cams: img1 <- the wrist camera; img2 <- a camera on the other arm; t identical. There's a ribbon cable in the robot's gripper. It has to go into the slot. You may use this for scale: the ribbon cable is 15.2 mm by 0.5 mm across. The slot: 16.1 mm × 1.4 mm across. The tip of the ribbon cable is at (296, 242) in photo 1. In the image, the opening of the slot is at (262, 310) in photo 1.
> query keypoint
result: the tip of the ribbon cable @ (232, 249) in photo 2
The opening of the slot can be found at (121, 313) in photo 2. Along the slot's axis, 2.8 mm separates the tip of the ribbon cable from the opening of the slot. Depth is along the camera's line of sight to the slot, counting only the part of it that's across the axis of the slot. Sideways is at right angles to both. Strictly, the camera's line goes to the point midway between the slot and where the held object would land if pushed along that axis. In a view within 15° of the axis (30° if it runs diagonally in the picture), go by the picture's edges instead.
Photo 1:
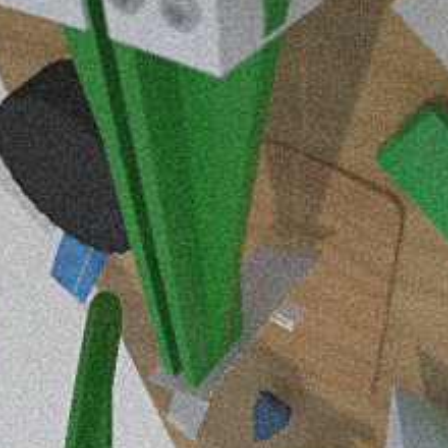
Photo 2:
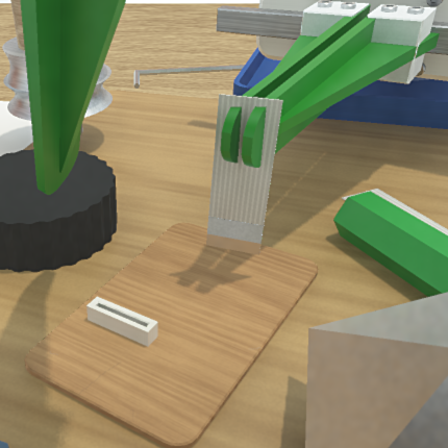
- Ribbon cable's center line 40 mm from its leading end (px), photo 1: (192, 368)
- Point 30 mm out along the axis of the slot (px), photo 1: (194, 388)
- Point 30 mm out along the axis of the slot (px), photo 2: (117, 215)
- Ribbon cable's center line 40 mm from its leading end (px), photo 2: (247, 119)
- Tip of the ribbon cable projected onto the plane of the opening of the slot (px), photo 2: (231, 257)
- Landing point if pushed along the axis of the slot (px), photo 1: (303, 234)
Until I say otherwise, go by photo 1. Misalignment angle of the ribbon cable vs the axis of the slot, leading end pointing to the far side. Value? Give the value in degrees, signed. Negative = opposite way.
0
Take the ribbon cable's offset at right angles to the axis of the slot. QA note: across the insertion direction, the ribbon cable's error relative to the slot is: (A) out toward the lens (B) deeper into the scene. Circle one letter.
A
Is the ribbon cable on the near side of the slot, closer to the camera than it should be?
Yes
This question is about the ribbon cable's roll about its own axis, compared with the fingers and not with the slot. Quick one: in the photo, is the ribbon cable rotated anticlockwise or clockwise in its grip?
It's rotated anticlockwise in its grip.
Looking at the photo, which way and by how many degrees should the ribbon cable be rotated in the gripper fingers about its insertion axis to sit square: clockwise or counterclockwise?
clockwise, 14°
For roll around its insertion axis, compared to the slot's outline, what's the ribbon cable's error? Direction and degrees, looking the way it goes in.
Counterclockwise 14°
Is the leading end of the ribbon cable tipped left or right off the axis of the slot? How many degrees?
Left, 2 degrees
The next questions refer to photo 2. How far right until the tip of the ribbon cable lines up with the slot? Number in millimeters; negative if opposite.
-29.6
